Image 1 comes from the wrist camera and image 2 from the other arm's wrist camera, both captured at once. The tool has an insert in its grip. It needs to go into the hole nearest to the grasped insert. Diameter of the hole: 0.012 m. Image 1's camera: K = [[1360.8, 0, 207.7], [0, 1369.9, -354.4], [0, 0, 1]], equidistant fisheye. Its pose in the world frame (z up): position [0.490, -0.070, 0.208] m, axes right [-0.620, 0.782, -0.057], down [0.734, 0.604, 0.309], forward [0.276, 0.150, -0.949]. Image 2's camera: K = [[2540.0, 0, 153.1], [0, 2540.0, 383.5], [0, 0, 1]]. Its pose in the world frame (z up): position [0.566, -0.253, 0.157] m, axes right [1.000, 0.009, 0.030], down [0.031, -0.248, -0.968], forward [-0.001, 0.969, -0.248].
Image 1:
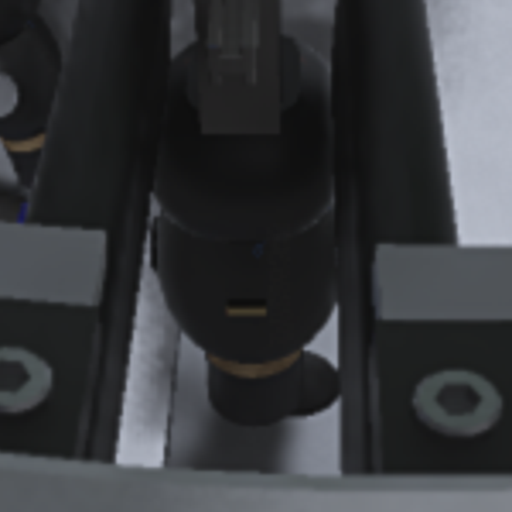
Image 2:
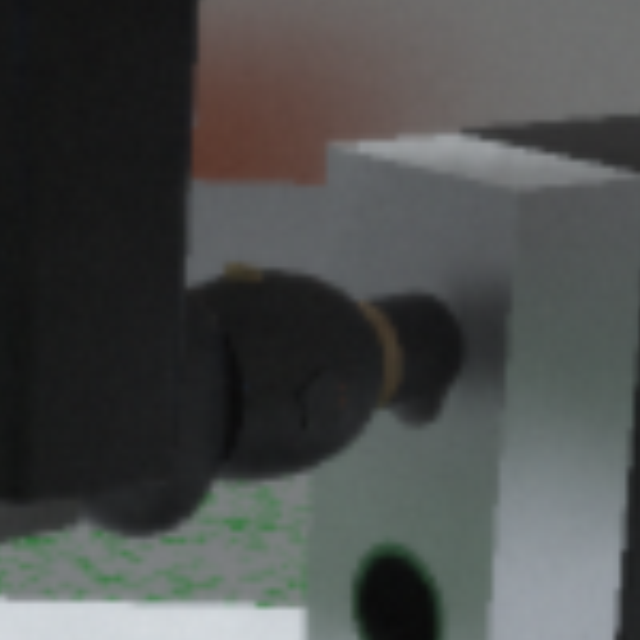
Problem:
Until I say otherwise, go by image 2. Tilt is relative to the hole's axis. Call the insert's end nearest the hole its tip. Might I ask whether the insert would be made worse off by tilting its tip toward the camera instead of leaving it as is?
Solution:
No

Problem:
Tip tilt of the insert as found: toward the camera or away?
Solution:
As found, the tip is tilted 5.0° away from the camera.

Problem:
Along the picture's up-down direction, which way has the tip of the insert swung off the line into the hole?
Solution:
Upward

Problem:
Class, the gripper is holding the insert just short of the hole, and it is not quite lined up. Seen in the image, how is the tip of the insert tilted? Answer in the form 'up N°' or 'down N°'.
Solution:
up 1.5°

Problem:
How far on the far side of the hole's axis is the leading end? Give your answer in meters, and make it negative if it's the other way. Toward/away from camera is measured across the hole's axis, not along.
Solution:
-0.006

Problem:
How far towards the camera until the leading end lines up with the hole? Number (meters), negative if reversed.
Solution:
-0.006

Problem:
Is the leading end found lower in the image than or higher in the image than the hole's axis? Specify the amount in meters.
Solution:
0.003 m higher

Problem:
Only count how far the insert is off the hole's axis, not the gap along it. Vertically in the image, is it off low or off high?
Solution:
High
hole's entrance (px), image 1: [294, 382]
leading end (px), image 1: [255, 393]
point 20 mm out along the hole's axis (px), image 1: [309, 273]
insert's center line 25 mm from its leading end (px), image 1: [250, 251]
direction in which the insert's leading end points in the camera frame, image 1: [0.04, 0.95, 0.31]
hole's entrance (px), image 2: [411, 373]
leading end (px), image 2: [425, 344]
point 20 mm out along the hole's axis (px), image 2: [267, 395]
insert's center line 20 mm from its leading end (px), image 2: [290, 369]
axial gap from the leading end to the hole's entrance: 0.003 m
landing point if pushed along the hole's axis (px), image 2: [444, 342]
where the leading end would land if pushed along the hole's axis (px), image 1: [253, 406]
